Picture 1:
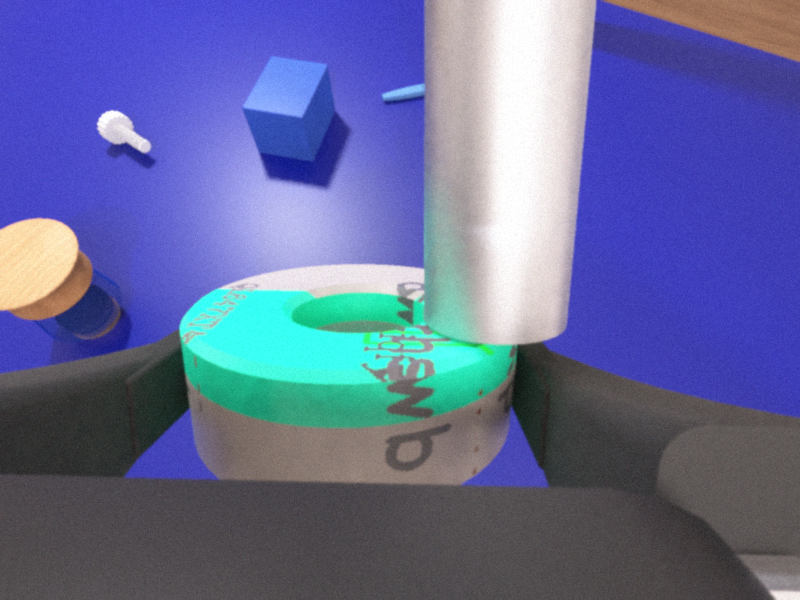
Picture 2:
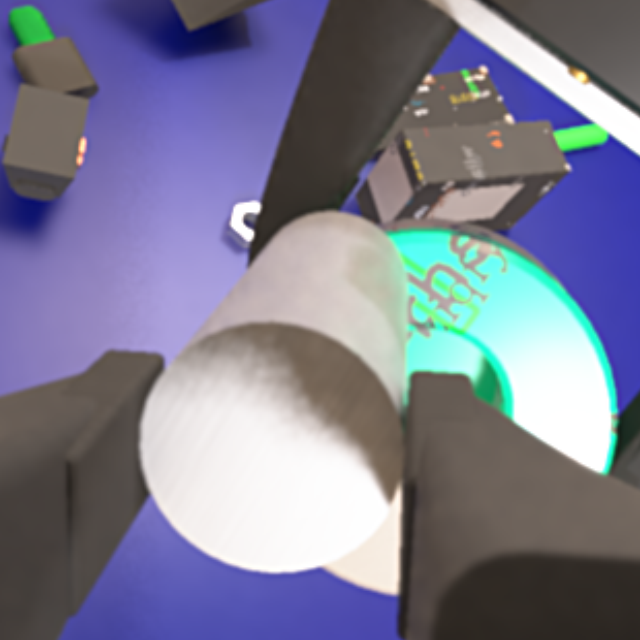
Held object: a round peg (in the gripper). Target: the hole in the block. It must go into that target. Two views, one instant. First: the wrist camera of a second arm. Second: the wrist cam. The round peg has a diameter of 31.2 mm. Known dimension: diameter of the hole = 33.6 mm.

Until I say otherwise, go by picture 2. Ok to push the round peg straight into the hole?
No. Move the round peg 19.2 mm right and 26.0 mm down in the image. Then guide it straight in.
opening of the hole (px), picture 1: (361,304)
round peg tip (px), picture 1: (493,318)
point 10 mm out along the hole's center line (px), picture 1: (360,264)
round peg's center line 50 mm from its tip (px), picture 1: (504,74)
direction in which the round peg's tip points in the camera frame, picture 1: [0.01, 0.96, 0.28]
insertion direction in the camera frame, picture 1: [-0.02, 0.95, 0.30]
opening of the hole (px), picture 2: (424,409)
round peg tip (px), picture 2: (332,287)
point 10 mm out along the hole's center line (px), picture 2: (425,425)
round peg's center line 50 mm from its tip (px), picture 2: (306,357)
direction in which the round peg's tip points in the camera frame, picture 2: [0.04, -0.21, 0.98]
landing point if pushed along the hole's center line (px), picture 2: (332,286)
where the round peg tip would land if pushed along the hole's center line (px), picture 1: (493,322)
